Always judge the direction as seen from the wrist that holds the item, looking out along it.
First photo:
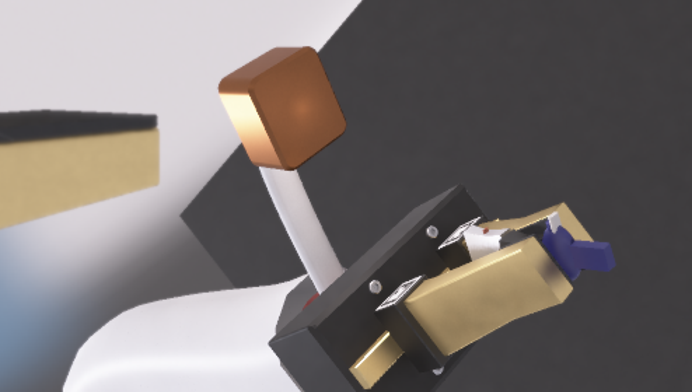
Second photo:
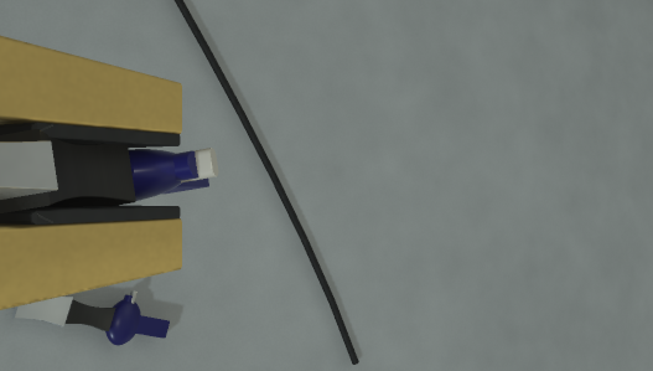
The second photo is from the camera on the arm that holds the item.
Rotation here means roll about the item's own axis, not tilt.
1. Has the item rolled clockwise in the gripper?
no
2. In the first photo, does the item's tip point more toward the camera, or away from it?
toward
